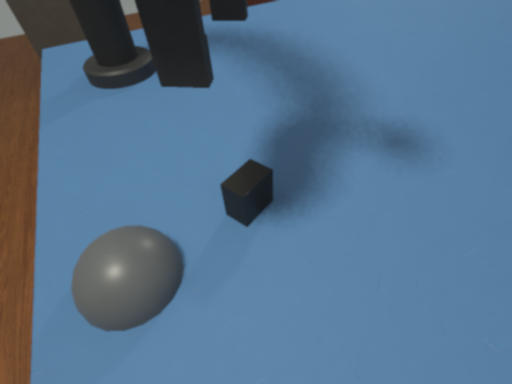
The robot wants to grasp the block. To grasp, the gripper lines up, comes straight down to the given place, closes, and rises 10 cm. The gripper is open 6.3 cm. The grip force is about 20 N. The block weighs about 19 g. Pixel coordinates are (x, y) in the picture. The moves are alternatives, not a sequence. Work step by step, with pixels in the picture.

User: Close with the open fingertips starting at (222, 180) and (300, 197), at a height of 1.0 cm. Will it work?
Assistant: Way in: clear.
The fingers overlap it by 2.3 cm from their tips.
Width at the pads: 2.3 cm
Once gripped, the pads press on it about 5° from head-on.
Weight: about 19 g
Center of mass: (248, 192), 1.2 cm horizontally from the middle of where it's gripped
The pads can hold that.
Answer: Yes

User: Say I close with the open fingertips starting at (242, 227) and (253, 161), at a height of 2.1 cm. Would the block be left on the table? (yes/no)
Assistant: Way in: clear.
The fingers overlap it by 1.1 cm from their tips.
Width at the pads: 3.7 cm
Once gripped, the pads press on it head-on.
Weight: about 19 g
Center of mass: (248, 192), 0.1 cm horizontally from the middle of where it's gripped
The pads can hold that.
Answer: no
